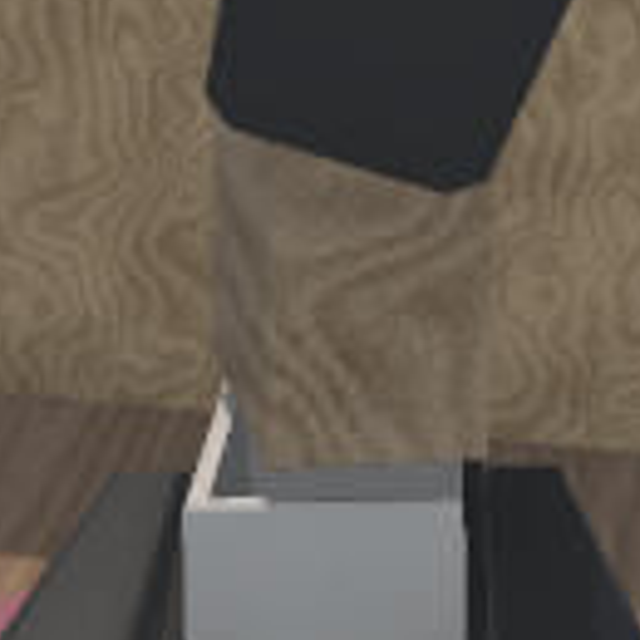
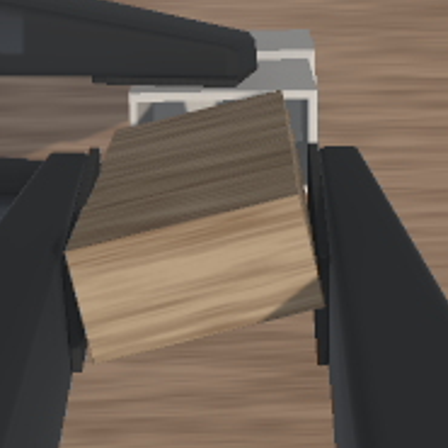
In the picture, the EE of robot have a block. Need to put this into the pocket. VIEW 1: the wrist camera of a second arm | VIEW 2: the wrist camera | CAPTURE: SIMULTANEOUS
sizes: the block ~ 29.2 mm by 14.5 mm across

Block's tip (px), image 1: x=338, y=399
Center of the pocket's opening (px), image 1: x=335, y=424
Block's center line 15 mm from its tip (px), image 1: x=343, y=191
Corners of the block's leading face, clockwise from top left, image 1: x=211, y=347, x=398, y=341, x=486, y=459, x=265, y=470
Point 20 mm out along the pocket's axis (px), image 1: x=331, y=152
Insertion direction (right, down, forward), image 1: [0.00, 0.99, 0.13]
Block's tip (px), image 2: x=208, y=150
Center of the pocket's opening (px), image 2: x=223, y=144
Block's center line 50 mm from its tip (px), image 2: x=197, y=264
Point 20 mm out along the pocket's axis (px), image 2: x=219, y=175
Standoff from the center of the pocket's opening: 2.6 mm
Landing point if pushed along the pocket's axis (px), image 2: x=209, y=146
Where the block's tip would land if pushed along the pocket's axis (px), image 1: x=338, y=435

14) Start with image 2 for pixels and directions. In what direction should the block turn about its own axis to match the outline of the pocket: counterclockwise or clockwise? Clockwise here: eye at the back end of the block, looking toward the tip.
Clockwise

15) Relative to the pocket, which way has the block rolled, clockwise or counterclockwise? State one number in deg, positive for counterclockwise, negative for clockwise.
12.6

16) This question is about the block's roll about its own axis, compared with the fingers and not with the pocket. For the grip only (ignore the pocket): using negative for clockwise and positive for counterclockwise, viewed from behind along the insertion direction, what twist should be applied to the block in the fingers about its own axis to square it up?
-12.6°

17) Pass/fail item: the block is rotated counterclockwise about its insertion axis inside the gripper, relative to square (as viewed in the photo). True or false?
True

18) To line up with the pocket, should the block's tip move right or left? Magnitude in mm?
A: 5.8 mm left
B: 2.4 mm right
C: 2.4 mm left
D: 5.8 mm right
B

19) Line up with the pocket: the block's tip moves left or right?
Right

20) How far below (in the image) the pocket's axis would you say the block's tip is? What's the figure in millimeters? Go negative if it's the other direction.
0.4

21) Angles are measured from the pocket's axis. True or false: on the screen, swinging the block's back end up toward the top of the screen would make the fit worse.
False

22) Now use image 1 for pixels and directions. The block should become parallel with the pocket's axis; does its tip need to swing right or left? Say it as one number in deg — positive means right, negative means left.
2.2

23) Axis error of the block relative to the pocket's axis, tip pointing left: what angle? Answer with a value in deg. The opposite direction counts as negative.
2.2
